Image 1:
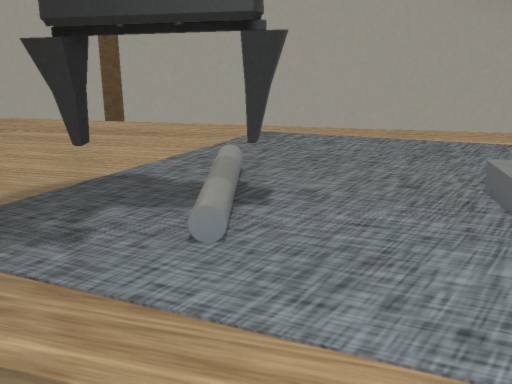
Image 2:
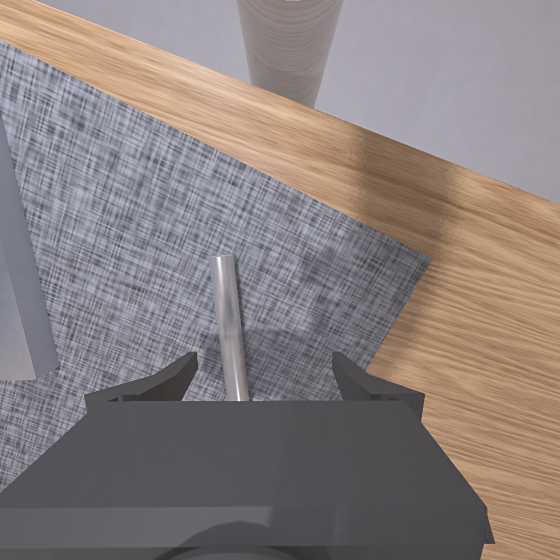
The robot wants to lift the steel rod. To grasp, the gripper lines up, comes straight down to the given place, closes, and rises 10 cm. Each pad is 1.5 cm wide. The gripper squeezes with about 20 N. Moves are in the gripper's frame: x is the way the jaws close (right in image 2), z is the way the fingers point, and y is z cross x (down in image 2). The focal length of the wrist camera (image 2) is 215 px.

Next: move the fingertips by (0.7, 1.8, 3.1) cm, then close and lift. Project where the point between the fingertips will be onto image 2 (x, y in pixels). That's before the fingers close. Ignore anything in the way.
(275, 359)

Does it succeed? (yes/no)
yes
